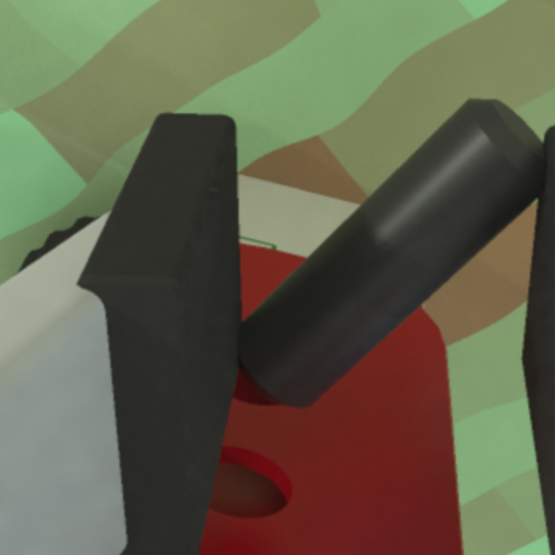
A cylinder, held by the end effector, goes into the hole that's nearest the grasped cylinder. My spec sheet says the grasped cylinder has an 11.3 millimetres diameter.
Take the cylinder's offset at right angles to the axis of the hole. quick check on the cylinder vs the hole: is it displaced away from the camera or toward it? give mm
away from the camera, 3 mm
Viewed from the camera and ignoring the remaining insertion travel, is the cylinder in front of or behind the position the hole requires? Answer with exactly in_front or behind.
behind
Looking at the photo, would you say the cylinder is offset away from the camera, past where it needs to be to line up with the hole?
Yes
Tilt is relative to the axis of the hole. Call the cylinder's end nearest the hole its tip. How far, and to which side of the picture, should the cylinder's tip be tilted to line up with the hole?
28° to the right
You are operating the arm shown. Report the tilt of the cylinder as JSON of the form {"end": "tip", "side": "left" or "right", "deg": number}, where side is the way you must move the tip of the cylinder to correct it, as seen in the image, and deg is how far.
{"end": "tip", "side": "right", "deg": 28}
